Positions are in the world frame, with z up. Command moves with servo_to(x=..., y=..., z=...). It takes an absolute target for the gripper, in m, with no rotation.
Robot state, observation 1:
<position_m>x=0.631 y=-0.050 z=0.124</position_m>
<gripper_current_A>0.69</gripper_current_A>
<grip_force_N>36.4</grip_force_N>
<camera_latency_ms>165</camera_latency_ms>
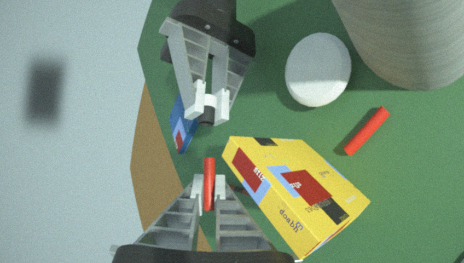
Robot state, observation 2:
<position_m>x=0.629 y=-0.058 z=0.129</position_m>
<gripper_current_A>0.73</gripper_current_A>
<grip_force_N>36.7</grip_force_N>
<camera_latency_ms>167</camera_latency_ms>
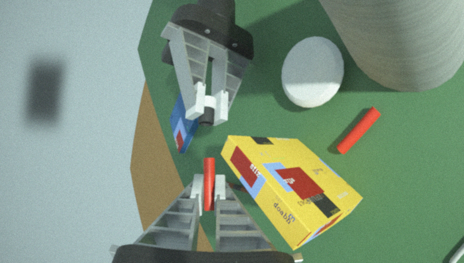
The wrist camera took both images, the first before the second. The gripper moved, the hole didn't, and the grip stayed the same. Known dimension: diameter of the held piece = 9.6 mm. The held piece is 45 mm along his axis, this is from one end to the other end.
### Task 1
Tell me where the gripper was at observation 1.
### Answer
x=0.631 y=-0.050 z=0.124
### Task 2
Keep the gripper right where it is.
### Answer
servo_to(x=0.629, y=-0.058, z=0.129)
